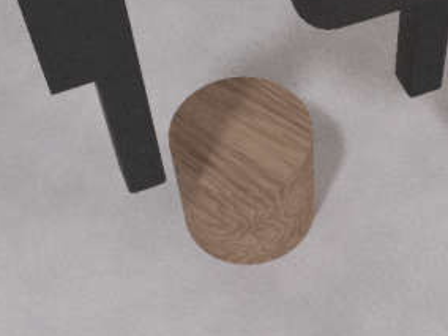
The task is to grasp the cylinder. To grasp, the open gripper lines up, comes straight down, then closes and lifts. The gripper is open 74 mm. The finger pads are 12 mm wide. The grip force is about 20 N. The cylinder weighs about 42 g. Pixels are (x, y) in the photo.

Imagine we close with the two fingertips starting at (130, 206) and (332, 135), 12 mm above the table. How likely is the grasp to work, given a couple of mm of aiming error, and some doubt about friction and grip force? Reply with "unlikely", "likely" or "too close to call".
likely
